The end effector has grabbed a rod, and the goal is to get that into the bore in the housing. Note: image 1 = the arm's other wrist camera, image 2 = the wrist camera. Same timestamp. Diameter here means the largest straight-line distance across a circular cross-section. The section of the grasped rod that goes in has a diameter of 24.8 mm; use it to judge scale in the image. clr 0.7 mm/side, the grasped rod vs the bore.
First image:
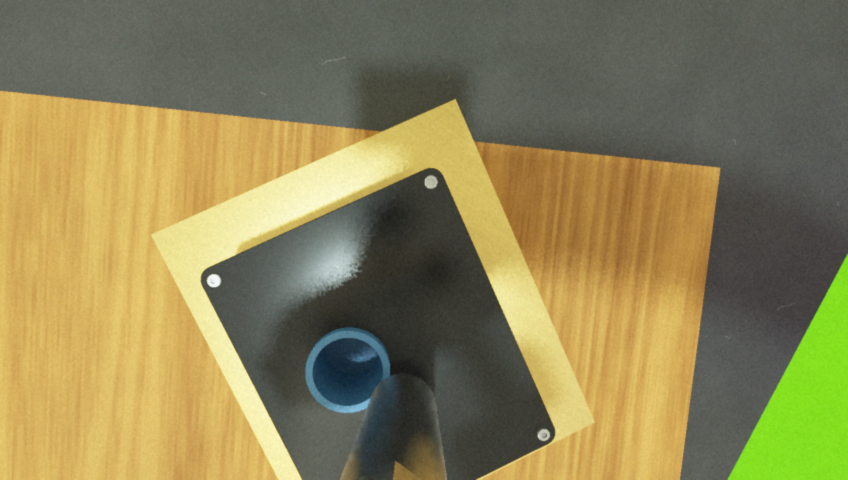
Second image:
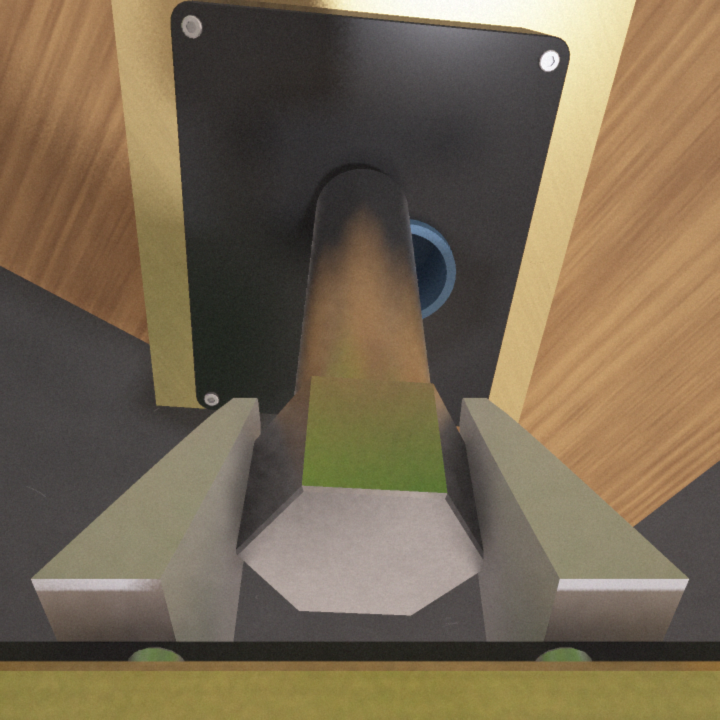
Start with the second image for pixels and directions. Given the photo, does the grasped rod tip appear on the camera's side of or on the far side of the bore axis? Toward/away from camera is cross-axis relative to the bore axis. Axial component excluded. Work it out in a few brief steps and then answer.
The second image: tip at (362, 209), bore at (402, 275)
The first image: tip at (402, 406), bore at (347, 372)
Let g be the gap along the axis, d the offset away from the second image's camera, and s the offset to the right in the second image
s ≈ -9.6 mm
In the second image it looks -19.2 mm out along the axis: 0.41 g + 0.91 d + 0.06 s = -19.2
In the first image it looks 7.9 mm out along the axis: 0.37 g - 0.61 d + 0.7 s = 7.9
Solving: g = 3.3 mm, d = -22.0 mm
So: camera's side
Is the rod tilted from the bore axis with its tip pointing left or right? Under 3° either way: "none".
none
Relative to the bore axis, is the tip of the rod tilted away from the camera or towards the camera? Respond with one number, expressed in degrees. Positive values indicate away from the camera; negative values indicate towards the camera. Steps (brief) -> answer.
If it were straight, the rod would be seen about 18° from end-on
It's seen about 27° from end-on
Its tail end leans 27 - 18 = 9° away from the camera, so its tip points towards the camera
So: -9
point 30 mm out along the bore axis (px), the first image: (338, 410)
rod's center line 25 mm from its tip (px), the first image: (400, 432)
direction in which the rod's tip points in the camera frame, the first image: [0.00, 0.08, 1.00]
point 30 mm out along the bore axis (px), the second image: (409, 324)
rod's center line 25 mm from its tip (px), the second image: (362, 258)
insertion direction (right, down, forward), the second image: [0.00, -0.53, 0.85]
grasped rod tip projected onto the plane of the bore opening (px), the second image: (362, 206)
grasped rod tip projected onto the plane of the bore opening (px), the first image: (402, 402)
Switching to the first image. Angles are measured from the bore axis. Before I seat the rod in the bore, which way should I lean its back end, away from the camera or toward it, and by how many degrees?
Away from the camera, by 8 degrees.
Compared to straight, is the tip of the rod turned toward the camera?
No
